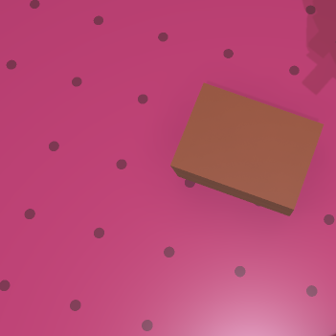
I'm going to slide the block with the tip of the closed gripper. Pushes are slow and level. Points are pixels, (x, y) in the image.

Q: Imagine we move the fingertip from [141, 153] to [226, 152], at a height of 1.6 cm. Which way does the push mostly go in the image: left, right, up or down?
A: right

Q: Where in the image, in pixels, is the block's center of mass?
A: [247, 151]

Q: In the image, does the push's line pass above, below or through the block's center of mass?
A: Through it

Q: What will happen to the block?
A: It slides along with almost no turn.
